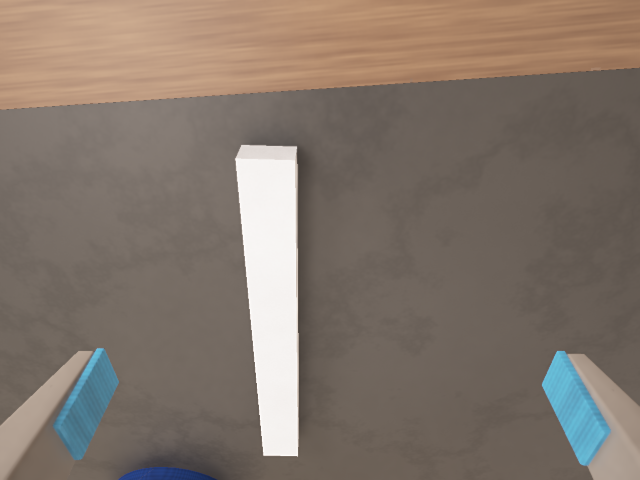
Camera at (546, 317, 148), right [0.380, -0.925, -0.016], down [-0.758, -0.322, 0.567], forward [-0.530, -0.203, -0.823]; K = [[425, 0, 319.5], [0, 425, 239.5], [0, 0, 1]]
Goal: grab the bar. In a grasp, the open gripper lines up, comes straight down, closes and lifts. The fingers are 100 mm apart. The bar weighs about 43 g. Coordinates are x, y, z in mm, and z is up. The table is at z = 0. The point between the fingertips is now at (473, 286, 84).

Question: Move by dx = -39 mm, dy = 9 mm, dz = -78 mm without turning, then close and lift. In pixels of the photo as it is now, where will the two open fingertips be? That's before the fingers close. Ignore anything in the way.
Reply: (156, 268) and (391, 268)

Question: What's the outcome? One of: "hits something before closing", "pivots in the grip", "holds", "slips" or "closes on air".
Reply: holds

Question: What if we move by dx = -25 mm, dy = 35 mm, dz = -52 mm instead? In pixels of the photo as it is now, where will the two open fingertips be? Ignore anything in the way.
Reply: (64, 259) and (352, 259)
